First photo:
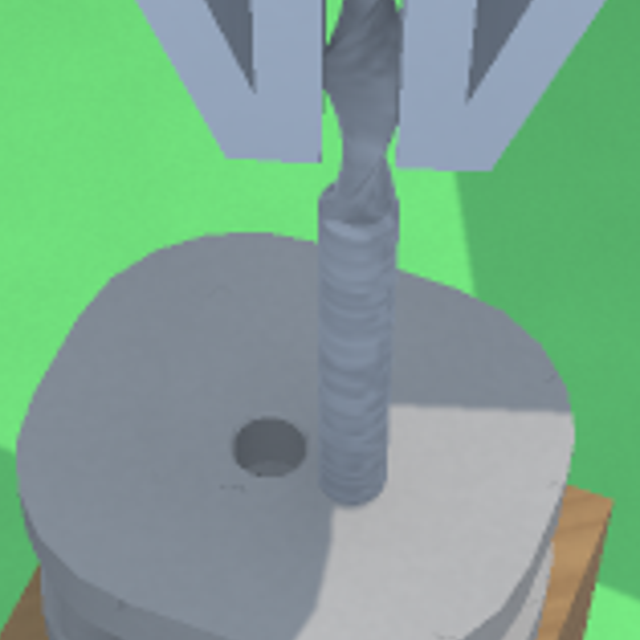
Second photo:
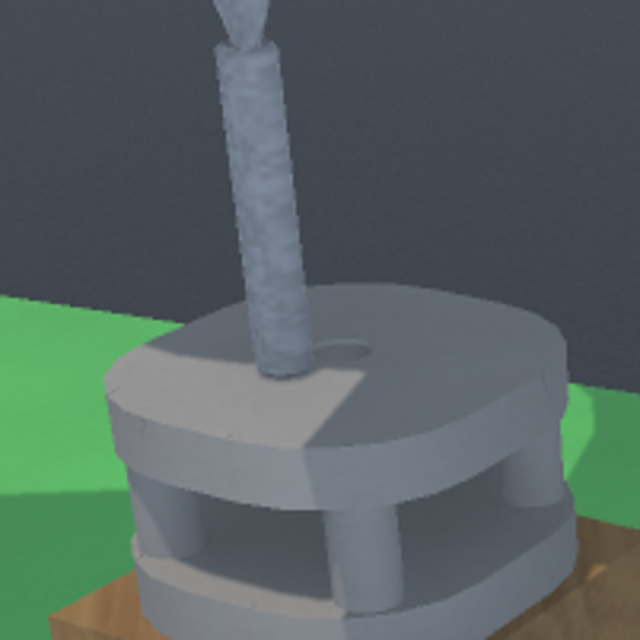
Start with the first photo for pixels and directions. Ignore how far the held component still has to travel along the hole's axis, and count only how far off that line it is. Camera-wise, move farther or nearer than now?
Farther
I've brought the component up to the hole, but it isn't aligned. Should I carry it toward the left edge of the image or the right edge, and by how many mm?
The left edge, 4.8 mm
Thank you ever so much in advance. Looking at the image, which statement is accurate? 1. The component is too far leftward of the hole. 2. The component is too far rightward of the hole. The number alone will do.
2
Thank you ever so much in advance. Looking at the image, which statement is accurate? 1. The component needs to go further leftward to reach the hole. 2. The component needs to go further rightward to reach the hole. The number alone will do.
1
